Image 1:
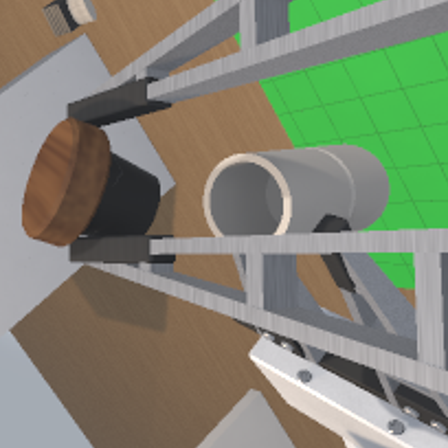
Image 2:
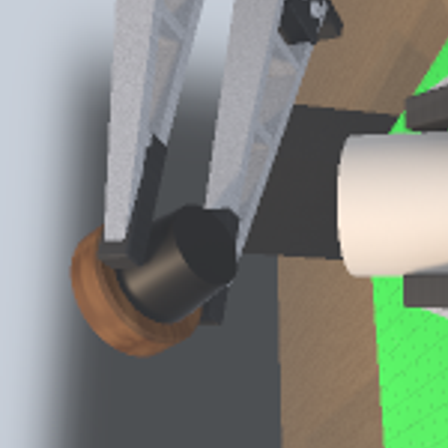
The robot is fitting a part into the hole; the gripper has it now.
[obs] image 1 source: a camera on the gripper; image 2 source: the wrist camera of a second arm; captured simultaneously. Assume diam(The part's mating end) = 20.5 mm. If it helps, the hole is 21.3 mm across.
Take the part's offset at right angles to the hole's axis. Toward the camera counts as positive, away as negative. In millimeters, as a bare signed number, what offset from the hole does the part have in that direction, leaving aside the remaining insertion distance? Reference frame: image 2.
1
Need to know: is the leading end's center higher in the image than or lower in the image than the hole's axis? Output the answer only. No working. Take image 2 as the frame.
lower
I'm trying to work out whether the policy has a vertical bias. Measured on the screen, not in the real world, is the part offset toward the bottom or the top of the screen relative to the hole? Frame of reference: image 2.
Bottom
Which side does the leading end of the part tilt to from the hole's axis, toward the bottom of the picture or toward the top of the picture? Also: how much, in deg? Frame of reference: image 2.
25° up
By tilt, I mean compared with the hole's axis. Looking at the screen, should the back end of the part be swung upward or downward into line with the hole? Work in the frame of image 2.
upward
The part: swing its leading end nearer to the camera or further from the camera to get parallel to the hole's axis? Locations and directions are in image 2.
further
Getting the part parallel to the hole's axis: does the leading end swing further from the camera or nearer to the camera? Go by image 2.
further
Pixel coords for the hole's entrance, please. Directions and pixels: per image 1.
(244, 204)
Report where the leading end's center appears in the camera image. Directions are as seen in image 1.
(139, 209)
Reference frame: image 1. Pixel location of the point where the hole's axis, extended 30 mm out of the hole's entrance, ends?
(158, 217)
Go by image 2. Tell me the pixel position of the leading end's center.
(206, 244)
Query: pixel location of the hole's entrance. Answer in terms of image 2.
(354, 206)
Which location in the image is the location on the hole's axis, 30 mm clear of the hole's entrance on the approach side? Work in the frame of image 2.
(203, 209)
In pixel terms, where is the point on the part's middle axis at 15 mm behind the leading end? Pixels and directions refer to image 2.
(155, 275)
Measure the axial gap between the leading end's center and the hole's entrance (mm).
29
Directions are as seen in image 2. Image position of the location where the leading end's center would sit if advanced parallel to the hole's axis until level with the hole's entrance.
(353, 243)
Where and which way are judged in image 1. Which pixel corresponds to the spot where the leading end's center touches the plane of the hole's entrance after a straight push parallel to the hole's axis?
(221, 197)
